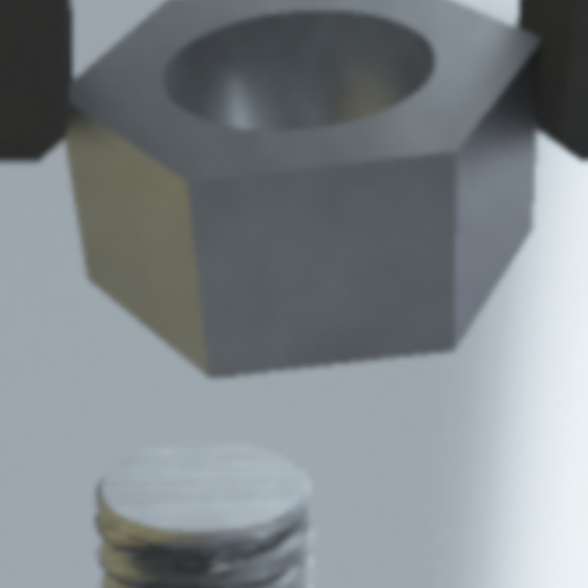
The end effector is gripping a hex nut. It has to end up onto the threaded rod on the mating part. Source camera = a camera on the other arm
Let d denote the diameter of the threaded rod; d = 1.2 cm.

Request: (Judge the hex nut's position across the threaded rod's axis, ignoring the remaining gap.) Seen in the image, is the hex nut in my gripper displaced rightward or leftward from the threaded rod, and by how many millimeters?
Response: Rightward, 5.5 mm
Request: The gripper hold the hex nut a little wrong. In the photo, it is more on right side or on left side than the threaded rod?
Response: Right side
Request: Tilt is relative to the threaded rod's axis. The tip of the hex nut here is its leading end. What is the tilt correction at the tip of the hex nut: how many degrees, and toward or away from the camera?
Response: 13.2° toward the camera
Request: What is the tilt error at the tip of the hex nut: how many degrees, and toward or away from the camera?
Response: 13.2° away from the camera
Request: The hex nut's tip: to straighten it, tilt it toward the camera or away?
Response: Toward, by 13.2°.
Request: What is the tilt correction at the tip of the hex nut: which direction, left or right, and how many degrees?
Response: Left, 4.1°
